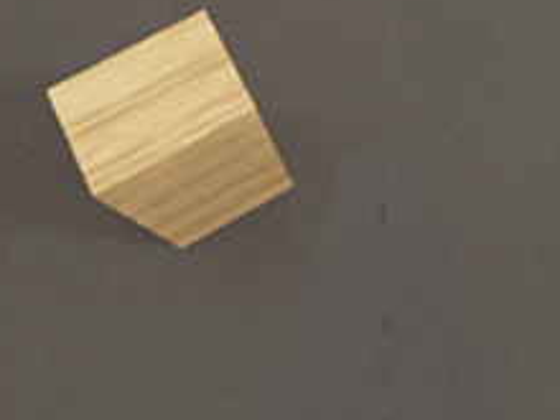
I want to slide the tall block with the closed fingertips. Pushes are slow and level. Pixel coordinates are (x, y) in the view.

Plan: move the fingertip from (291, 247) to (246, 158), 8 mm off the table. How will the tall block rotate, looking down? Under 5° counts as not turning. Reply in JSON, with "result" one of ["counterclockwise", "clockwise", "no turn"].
{"result": "counterclockwise"}
